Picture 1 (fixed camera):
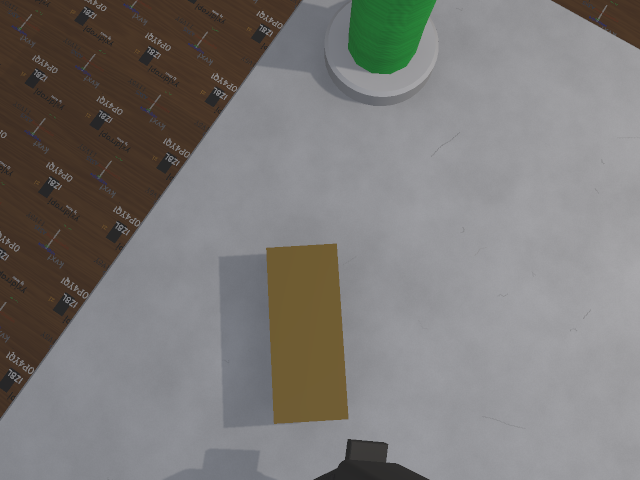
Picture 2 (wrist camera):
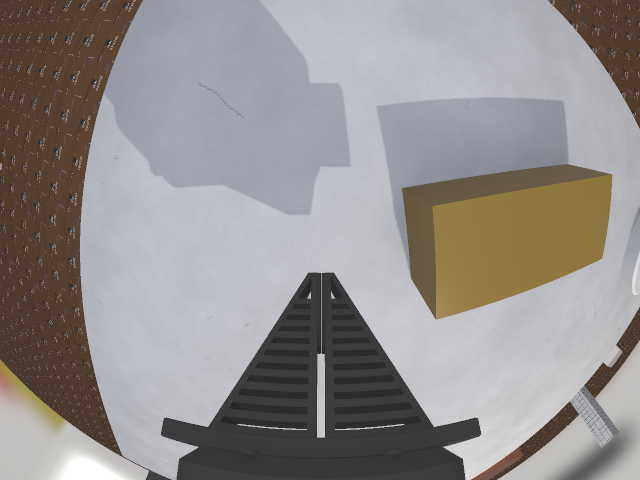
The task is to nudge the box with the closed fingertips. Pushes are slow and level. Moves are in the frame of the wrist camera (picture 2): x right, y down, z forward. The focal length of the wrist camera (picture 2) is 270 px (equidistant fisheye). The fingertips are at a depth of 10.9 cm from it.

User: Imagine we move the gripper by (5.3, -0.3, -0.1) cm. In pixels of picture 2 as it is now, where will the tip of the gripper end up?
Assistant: (444, 269)

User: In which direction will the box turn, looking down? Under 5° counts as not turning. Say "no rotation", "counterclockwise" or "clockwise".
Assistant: no rotation
